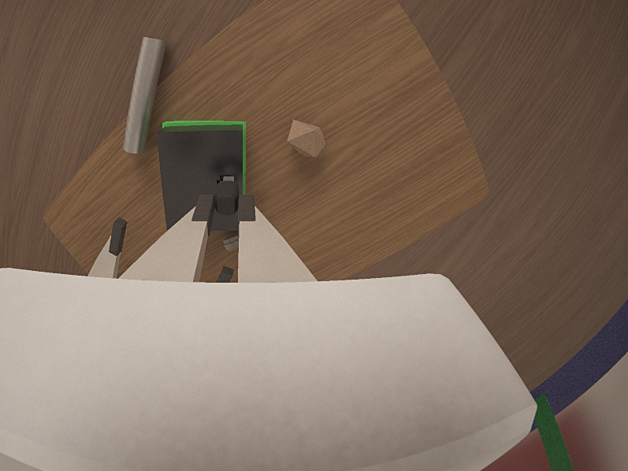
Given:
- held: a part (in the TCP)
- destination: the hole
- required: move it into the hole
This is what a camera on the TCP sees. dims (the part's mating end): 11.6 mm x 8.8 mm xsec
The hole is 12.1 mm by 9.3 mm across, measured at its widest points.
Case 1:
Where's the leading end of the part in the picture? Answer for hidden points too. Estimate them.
[228, 184]
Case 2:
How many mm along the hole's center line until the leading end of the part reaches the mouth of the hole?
2.5 mm
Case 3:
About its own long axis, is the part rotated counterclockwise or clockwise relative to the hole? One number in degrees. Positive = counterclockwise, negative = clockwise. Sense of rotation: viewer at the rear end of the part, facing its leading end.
0
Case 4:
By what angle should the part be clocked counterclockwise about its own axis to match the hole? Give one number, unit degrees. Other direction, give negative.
0
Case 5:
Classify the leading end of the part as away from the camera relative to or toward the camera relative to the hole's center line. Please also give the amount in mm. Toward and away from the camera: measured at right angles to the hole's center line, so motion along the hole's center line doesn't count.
toward, 0.8 mm
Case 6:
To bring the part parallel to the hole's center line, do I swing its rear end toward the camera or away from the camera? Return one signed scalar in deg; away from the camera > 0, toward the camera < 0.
0
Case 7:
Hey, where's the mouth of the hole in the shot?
[225, 183]
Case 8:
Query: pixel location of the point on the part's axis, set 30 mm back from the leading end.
[226, 202]
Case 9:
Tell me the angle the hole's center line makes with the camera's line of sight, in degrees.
21°
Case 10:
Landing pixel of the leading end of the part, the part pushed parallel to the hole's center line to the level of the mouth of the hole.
[229, 183]
